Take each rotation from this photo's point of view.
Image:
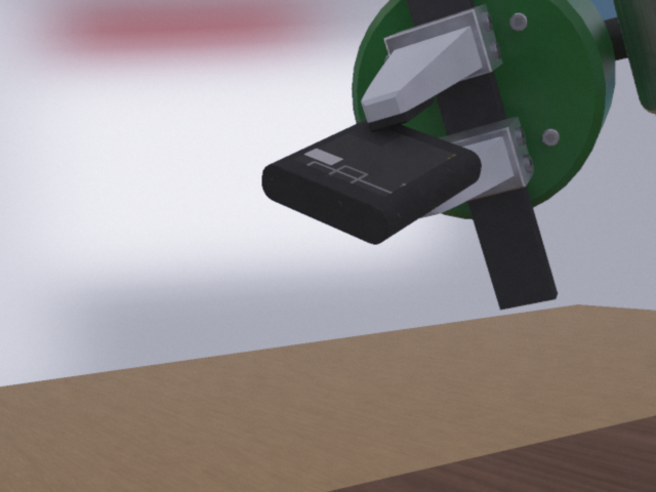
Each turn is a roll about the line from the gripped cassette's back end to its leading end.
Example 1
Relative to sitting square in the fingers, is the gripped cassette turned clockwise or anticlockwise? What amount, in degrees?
30 deg clockwise
